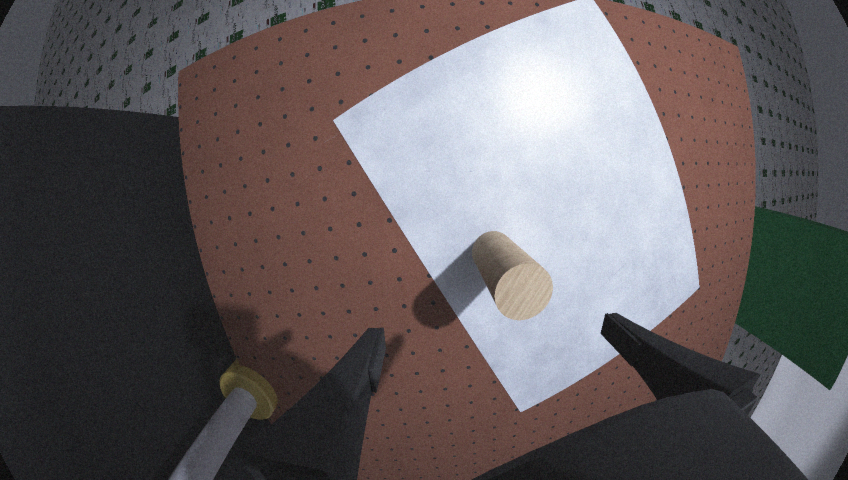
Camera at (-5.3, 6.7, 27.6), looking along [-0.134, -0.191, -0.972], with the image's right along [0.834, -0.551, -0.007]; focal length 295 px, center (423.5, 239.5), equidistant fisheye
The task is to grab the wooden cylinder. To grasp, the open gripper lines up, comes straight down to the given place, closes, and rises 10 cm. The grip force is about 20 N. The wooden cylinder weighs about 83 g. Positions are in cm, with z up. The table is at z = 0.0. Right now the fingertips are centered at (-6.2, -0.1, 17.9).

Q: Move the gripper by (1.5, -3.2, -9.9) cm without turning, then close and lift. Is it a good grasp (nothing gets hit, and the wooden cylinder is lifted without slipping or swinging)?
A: Yes.
